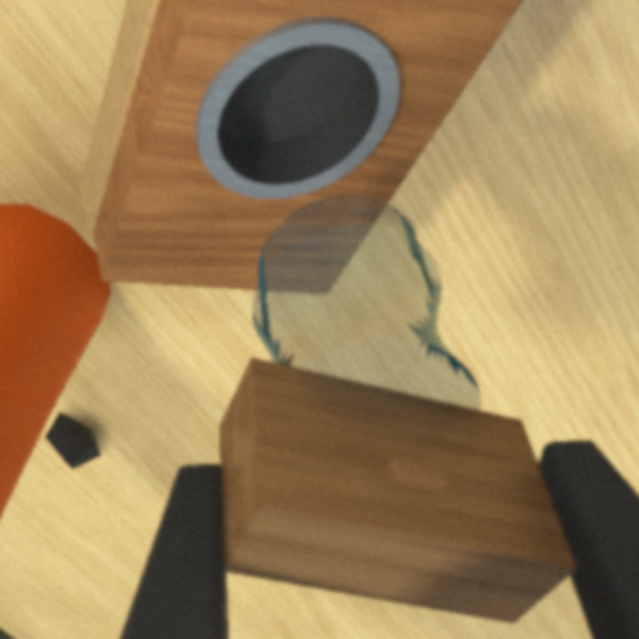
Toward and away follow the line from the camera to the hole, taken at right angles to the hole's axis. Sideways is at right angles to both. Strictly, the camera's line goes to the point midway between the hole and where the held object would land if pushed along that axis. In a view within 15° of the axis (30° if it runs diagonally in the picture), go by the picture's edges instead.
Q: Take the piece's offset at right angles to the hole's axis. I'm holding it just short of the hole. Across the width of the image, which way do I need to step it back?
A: To the right.

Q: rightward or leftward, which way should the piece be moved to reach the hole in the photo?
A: rightward

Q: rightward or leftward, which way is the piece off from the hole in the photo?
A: leftward

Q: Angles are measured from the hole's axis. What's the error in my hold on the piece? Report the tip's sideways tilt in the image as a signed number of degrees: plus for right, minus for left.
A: 5°

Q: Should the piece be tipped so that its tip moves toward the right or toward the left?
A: Its tip should move toward the left.

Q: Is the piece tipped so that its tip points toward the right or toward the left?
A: Its tip points toward the right.

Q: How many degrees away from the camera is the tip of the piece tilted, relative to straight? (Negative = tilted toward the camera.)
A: 17°

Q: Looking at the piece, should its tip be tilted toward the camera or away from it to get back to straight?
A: toward

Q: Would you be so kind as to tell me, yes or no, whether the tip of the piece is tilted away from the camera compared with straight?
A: Yes

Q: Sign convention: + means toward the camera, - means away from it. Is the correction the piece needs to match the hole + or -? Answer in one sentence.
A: The correction is +.

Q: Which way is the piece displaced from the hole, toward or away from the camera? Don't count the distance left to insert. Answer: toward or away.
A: away
